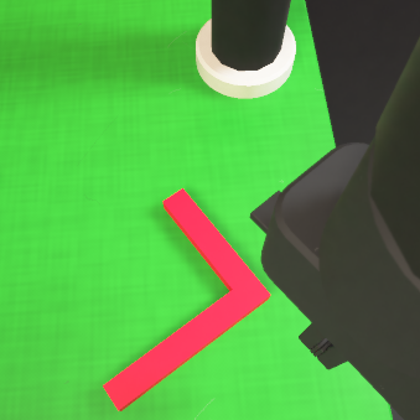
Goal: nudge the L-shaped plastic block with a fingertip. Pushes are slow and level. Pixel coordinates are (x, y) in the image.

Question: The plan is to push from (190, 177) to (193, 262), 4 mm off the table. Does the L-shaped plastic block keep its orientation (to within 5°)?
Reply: No
